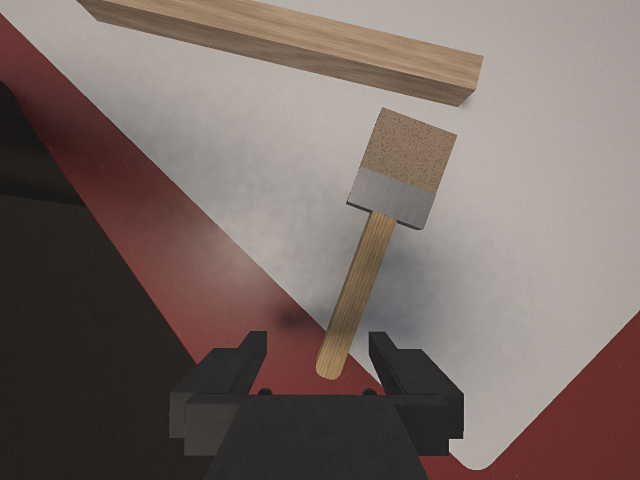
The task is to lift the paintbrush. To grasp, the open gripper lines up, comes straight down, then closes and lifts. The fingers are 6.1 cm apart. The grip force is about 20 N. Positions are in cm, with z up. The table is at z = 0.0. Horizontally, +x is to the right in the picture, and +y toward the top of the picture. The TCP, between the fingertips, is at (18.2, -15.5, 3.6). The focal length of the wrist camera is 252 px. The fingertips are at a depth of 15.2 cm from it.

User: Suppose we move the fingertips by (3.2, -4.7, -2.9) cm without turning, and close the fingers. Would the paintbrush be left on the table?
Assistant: Yes

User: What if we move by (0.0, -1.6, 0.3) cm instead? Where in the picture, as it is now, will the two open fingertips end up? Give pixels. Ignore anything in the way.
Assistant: (266, 369) and (369, 370)

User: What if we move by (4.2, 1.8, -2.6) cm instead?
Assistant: (333, 301) and (419, 301)

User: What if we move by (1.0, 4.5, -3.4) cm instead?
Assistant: (289, 262) and (372, 262)
